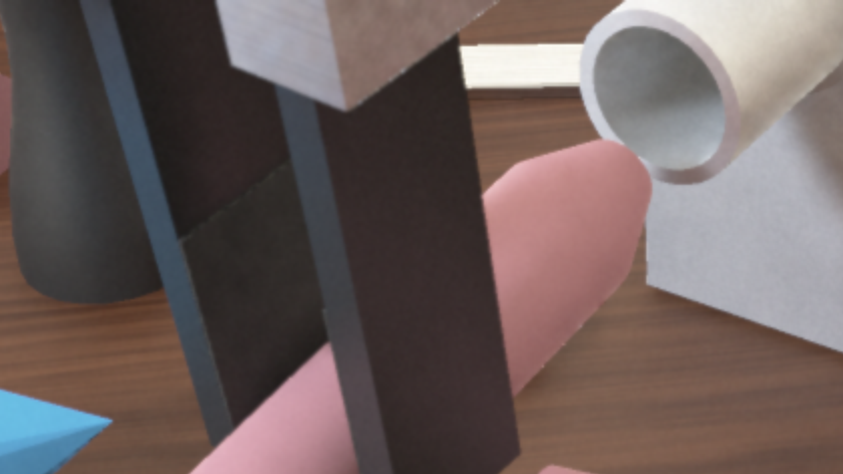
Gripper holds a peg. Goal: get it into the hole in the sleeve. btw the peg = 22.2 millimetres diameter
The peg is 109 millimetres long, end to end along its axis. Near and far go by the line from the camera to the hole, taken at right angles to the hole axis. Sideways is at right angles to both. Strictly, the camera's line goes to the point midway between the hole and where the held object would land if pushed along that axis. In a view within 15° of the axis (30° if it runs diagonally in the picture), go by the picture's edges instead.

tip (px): x=617, y=175
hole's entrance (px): x=658, y=99
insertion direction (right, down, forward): [0.59, -0.58, 0.57]
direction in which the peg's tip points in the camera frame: [0.58, -0.64, 0.51]
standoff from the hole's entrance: 11.0 mm
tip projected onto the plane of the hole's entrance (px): x=659, y=139
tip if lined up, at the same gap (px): x=615, y=134
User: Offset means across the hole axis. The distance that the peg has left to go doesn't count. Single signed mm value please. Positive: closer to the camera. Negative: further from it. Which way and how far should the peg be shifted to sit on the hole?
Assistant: 4.9
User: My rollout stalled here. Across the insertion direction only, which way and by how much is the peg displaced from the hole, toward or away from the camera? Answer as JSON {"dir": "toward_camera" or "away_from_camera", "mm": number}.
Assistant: {"dir": "away_from_camera", "mm": 4.9}
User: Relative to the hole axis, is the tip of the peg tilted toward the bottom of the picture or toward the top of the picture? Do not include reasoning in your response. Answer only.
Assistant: up
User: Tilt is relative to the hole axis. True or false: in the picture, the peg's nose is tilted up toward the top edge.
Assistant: True
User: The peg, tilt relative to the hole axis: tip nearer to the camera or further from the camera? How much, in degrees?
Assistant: 4° nearer
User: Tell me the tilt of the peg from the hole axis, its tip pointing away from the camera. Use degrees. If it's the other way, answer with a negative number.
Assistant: -4
